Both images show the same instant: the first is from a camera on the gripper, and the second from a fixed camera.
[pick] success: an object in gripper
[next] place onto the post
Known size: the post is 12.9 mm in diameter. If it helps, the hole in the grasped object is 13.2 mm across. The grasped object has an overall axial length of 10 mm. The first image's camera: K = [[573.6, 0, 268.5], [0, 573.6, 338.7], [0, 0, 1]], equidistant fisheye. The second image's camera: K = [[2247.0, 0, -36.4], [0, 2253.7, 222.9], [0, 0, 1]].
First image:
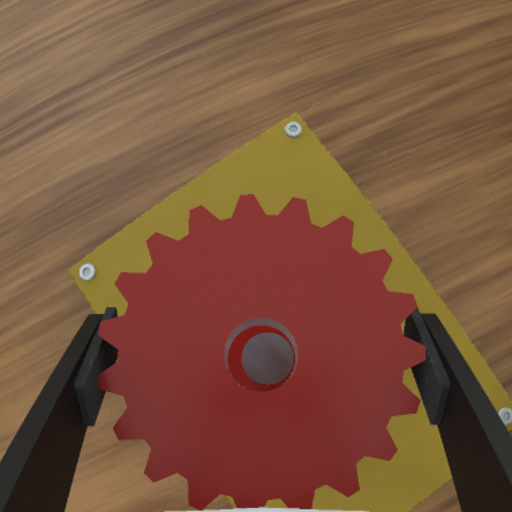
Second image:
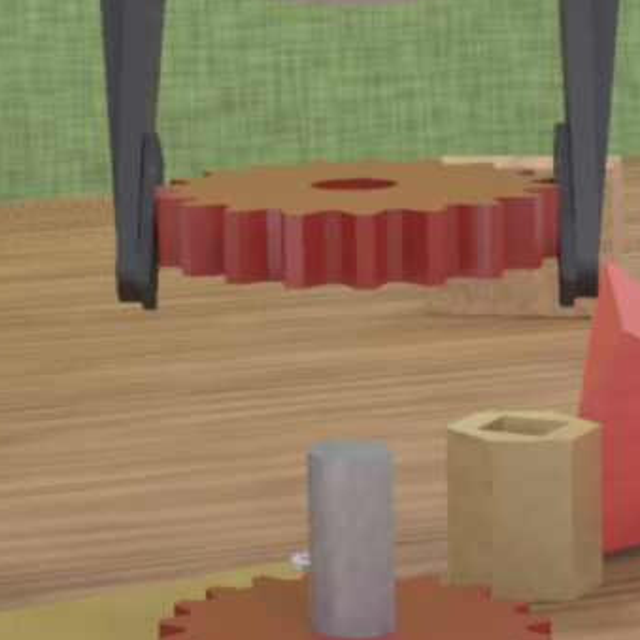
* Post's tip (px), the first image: (267, 358)
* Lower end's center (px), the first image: (261, 358)
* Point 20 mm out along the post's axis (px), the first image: (268, 354)
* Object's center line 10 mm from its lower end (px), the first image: (261, 354)
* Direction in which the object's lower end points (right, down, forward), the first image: [-0.01, 0.10, 0.99]
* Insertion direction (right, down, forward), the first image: [-0.01, 0.08, 1.00]
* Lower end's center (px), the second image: (355, 253)
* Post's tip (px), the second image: (349, 449)
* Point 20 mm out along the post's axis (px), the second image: (346, 320)
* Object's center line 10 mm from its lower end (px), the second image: (353, 187)
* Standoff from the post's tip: 30 mm
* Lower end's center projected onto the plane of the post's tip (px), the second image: (359, 447)
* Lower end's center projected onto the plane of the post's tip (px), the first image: (261, 363)
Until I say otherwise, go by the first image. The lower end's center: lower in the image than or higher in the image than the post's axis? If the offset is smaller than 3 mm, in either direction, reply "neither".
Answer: neither
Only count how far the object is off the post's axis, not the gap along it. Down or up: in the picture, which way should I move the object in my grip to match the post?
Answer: up
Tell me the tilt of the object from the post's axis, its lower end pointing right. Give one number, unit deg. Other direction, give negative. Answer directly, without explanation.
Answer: 0.2
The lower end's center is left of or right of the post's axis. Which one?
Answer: Left
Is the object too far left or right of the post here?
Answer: left
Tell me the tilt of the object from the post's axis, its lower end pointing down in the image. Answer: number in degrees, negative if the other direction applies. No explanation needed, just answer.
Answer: 1.4
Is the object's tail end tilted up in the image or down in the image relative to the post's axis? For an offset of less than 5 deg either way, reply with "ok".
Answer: ok
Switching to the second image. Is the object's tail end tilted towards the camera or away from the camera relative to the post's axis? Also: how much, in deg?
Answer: Towards, 1.4 deg
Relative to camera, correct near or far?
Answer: Near
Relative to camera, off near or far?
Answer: Far
